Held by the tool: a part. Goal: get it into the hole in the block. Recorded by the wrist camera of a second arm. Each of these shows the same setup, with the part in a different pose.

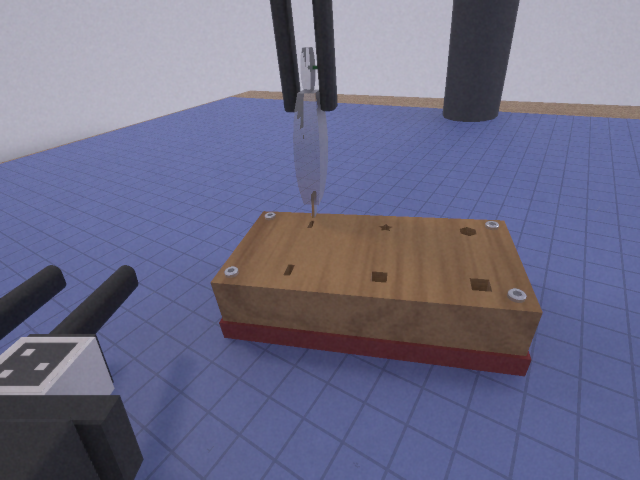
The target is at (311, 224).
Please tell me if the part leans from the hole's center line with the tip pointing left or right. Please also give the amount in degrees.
3 degrees left
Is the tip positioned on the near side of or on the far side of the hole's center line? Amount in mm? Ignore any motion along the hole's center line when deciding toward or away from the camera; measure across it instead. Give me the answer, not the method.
7 mm to the far side
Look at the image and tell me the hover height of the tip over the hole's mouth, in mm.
0

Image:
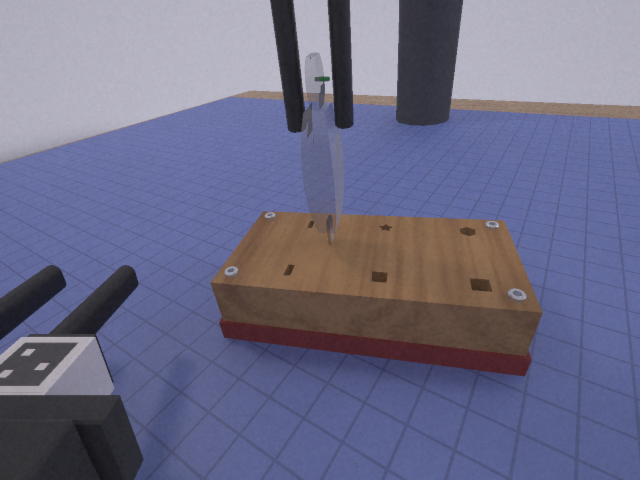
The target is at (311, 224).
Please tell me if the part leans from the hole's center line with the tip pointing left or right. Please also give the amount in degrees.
1 degree right
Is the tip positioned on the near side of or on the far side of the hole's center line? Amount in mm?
15 mm to the near side
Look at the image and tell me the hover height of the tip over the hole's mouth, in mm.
0

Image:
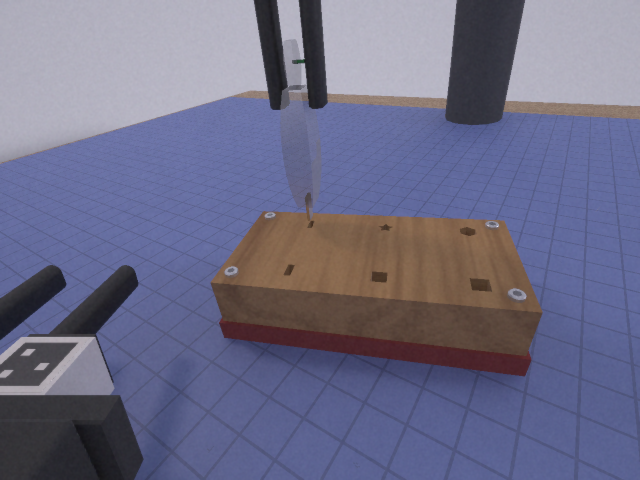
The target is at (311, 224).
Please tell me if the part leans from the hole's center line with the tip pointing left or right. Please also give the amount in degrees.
0 degrees
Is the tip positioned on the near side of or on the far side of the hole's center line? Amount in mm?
0 mm
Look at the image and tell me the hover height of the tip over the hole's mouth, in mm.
3

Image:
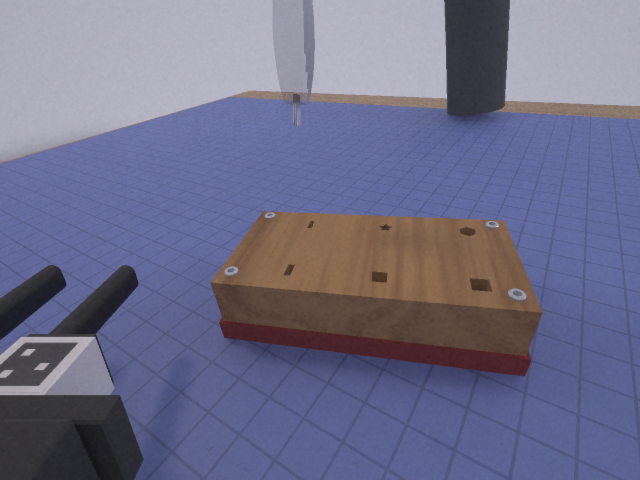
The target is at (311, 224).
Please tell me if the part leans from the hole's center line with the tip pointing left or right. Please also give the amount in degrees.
5 degrees left
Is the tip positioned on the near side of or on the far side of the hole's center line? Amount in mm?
2 mm to the far side
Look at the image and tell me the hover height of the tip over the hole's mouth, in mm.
41

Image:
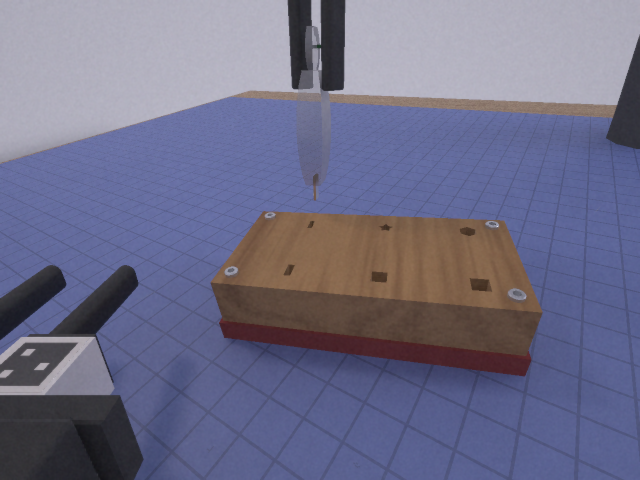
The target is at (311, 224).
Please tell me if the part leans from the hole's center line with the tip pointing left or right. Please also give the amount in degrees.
4 degrees left
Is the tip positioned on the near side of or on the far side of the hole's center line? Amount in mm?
11 mm to the far side
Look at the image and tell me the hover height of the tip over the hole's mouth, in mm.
6
